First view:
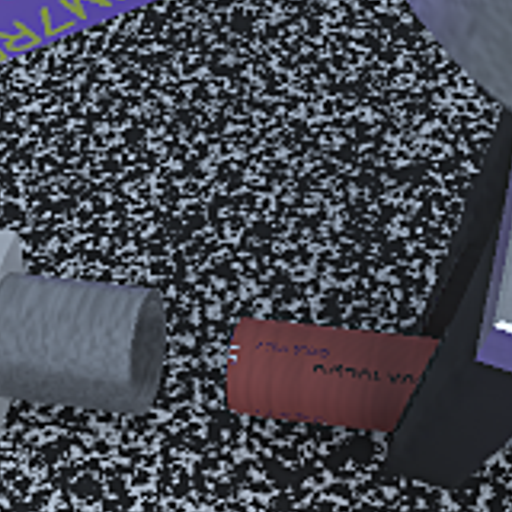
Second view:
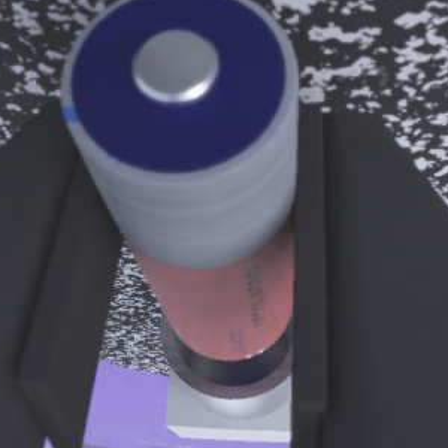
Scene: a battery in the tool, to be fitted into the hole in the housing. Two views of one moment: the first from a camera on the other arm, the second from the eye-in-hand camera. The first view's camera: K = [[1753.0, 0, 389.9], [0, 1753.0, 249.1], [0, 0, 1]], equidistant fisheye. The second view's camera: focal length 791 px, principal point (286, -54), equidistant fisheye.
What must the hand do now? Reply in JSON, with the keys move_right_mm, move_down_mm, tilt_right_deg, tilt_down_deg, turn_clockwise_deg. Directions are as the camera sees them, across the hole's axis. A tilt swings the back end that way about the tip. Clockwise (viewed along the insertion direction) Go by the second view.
{"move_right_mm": -0.4, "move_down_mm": 0.1, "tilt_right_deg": 0, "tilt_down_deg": 0, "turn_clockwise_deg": 0}
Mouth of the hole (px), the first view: (148, 352)
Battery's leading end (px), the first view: (236, 365)
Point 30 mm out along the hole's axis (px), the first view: (345, 375)
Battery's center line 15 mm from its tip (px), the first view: (335, 376)
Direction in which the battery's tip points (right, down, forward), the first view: [-0.98, -0.10, 0.14]
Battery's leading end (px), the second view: (229, 301)
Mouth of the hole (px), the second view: (233, 329)
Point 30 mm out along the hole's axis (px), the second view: (214, 258)
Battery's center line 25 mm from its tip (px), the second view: (211, 225)
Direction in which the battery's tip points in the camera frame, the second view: [0.00, 0.66, 0.75]
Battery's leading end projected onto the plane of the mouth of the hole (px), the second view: (236, 328)
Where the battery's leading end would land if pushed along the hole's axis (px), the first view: (147, 354)
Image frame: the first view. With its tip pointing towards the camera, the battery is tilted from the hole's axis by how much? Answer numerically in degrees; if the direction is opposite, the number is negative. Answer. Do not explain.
0
